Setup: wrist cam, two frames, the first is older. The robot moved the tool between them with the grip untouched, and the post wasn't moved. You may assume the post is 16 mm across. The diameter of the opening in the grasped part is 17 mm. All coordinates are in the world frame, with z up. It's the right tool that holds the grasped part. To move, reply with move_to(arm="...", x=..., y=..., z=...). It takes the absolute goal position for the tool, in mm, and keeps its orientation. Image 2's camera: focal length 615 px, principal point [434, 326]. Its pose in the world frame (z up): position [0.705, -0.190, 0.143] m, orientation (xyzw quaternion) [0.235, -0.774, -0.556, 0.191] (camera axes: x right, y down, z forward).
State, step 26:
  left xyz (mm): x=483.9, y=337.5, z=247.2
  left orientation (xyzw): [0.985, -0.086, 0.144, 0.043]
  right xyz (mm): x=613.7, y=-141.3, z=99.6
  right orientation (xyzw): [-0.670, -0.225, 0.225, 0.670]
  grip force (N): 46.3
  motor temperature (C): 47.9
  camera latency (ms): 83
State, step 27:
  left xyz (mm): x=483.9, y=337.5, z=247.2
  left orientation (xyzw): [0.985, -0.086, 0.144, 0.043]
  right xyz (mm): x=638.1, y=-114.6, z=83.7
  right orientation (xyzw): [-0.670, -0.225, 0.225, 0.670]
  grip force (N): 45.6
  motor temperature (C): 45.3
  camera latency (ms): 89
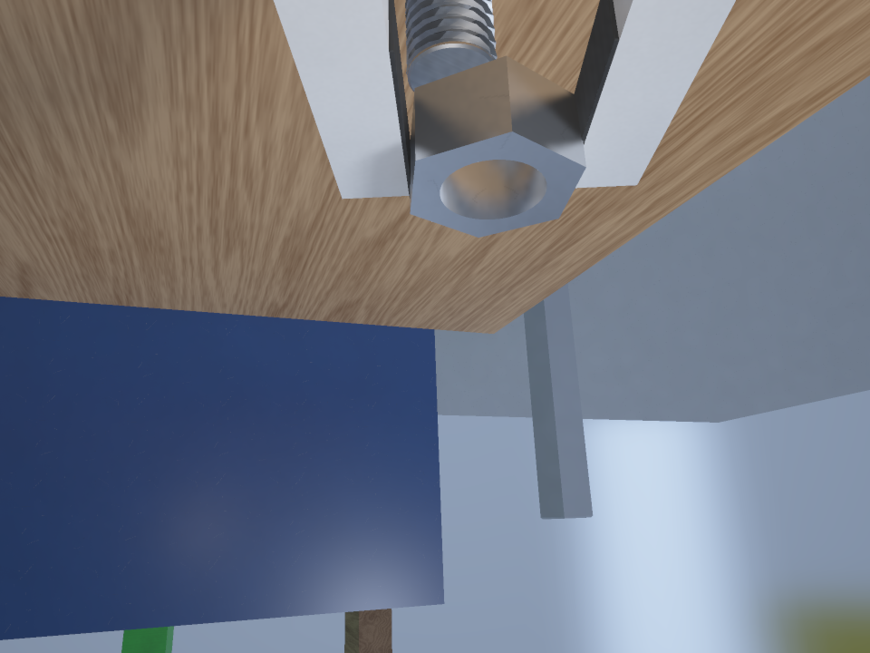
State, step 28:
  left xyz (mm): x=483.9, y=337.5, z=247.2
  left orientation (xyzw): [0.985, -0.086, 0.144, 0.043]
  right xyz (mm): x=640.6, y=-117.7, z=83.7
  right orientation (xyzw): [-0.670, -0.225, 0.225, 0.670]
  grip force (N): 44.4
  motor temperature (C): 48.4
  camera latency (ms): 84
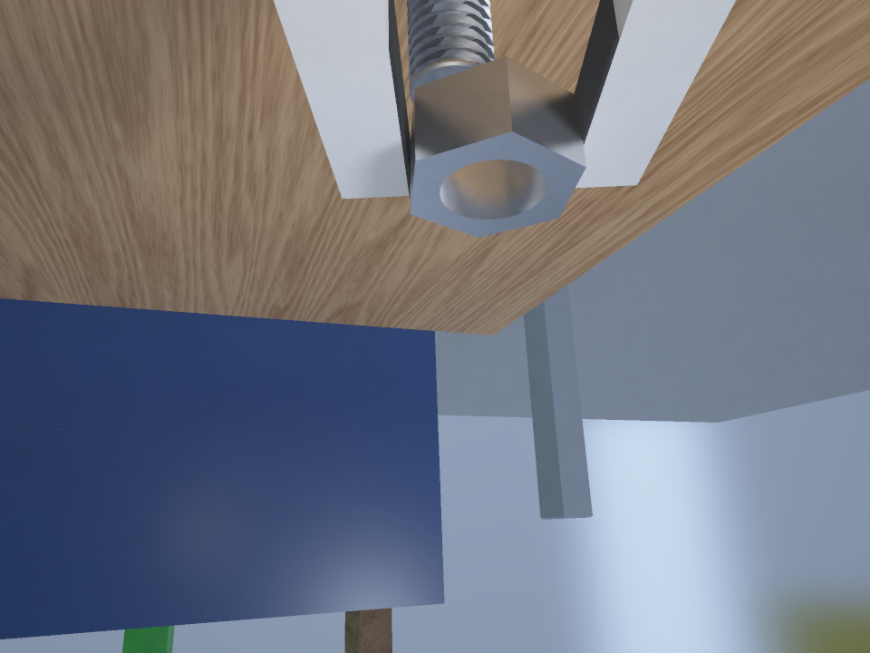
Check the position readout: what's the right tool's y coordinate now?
-117.7 mm
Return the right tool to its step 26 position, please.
move_to(arm="right", x=613.7, y=-141.3, z=99.6)
